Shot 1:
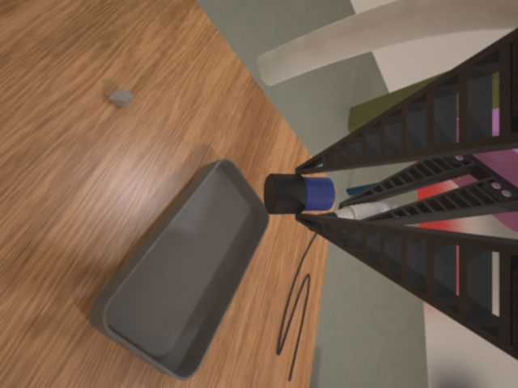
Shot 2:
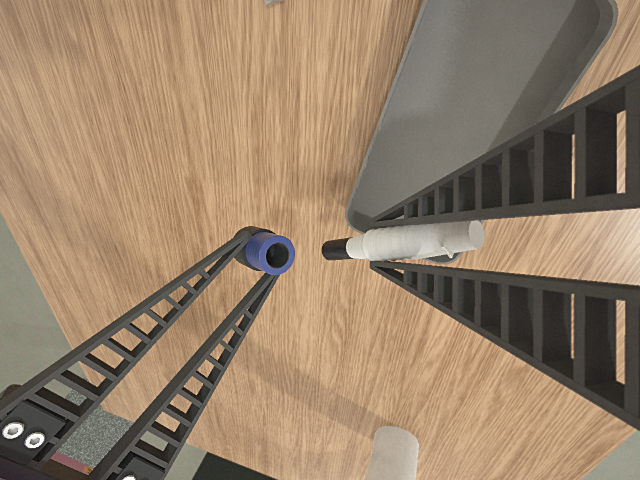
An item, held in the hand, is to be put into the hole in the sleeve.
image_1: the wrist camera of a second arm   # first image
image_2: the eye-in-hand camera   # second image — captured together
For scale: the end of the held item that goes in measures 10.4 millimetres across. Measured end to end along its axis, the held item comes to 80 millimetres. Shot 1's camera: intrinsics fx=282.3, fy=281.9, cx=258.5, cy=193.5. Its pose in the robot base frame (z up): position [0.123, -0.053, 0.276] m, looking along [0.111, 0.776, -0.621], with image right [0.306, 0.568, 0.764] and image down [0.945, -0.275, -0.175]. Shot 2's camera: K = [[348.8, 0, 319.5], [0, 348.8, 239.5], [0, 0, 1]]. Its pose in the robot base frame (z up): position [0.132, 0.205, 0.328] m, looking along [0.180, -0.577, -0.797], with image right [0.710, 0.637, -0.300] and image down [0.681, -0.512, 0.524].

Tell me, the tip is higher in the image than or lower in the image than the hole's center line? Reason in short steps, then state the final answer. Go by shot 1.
Tip at x=311, y=223, hole at x=326, y=194
Gap along the axis ≈ 1.2 mm
Pushed straight in, it lands at x=309, y=223
Its miss has a component of 29.4 px down in the image
Scale that way ≈ 1.65 px/mm
Offset = 29.4 / 1.65 = 17.8 mm
Final answer: lower
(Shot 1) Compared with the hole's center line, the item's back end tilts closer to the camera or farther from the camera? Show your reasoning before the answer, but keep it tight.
Tip at x=311, y=223
50 mm back along its center line: x=365, y=213
If it were straight, that would be at x=376, y=221
The difference has a component of 9.0 px farther from the camera
At about 0.93 px/mm, that's 9.0 / 0.93 = 9.7 mm
Its back end leans asin(9.7 / 50) = 11° that way, so its tip points closer to the camera
Final answer: farther
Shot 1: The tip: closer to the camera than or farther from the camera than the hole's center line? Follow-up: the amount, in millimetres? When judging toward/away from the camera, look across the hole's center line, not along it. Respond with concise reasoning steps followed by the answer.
Shot 1: tip at x=311, y=223, hole at x=326, y=194
Shot 2: tip at x=329, y=250, hole at x=277, y=255
Let g be the gap along the axis, d the offset away from shot 1's camera, and s the offset downward in shot 1
s ≈ 17.8 mm
In shot 1 it looks -9.7 mm out along the axis: 0.87 g - 0.5 d + 0.03 s = -9.7
In shot 2 it looks -11.1 mm across the axis (down is positive): -0.87 d + 0.49 s = -11.1
Solving: g = 1.3 mm, d = 22.8 mm
Final answer: 22.8 mm farther
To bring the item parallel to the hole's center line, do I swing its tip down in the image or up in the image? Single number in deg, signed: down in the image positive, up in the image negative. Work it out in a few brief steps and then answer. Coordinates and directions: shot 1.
Tip at x=311, y=223
50 mm back along its center line: x=365, y=213
If it were straight, that would be at x=376, y=221
The difference has a component of 8.2 px up in the image
At about 1.41 px/mm, that's 8.2 / 1.41 = 5.8 mm
Its back end leans asin(5.8 / 50) = 7° that way, so its tip points down in the image
Final answer: -7
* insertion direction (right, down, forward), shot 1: [-0.96, 0.00, -0.28]
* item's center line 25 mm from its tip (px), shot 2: x=363, y=246
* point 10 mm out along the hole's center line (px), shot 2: x=287, y=259
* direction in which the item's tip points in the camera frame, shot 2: [-0.60, 0.09, 0.79]
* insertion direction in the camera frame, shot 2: [-0.55, -0.12, 0.83]
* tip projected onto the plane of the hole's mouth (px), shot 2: x=327, y=250
